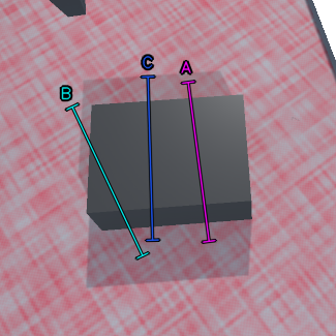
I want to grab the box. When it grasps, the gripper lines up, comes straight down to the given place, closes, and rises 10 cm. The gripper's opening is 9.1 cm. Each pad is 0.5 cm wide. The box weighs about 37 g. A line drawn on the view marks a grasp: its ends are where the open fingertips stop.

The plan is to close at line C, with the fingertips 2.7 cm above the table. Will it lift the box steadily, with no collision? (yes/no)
yes
